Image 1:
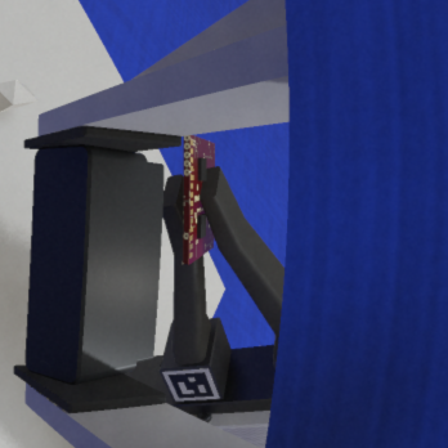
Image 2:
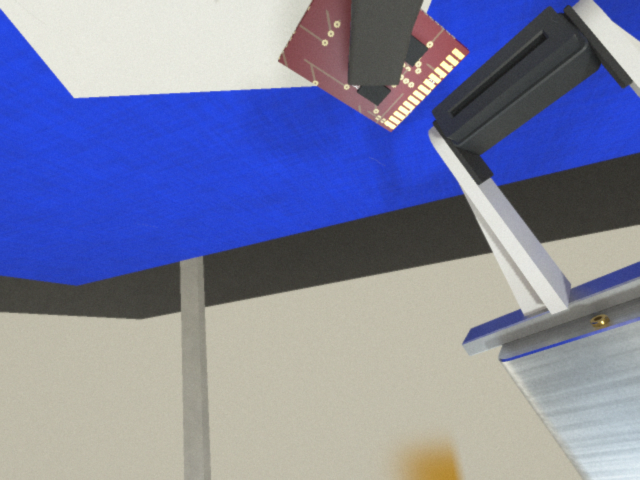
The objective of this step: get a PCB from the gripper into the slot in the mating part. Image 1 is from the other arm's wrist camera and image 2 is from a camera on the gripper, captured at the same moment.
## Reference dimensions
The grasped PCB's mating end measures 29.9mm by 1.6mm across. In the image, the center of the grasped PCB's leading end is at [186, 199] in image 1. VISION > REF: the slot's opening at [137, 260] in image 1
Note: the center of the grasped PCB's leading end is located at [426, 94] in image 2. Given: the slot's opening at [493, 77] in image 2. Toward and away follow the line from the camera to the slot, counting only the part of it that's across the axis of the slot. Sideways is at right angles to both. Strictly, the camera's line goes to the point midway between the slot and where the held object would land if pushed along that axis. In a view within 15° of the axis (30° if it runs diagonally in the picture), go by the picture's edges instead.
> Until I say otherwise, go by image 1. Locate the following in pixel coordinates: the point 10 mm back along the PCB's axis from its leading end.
[194, 198]
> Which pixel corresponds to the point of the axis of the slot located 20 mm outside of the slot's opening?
[190, 258]
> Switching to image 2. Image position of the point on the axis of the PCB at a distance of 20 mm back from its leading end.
[372, 55]
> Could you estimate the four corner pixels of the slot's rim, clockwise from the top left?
[449, 111], [541, 32], [546, 37], [452, 116]
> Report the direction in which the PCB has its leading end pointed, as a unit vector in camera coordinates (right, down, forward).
[0.83, 0.34, 0.44]
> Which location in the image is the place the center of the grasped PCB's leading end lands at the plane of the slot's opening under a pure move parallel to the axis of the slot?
[455, 110]
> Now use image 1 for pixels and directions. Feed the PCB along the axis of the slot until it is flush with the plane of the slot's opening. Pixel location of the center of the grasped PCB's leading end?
[140, 196]
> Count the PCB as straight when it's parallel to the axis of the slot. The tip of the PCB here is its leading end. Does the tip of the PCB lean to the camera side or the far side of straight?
It leans to the camera side, by 23°.
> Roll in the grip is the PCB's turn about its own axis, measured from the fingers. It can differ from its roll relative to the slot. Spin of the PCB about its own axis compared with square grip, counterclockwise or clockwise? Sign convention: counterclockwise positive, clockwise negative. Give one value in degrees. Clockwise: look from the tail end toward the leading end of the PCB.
11
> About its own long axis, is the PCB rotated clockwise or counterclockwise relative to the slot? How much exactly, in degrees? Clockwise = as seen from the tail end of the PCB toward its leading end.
0°
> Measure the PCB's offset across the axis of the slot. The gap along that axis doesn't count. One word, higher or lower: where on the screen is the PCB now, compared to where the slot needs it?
higher
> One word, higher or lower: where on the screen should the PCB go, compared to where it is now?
lower
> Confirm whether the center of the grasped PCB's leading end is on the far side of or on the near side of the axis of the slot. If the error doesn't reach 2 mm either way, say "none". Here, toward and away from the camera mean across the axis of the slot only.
none
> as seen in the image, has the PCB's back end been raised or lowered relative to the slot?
it's been raised.
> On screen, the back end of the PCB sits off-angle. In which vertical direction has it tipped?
Up
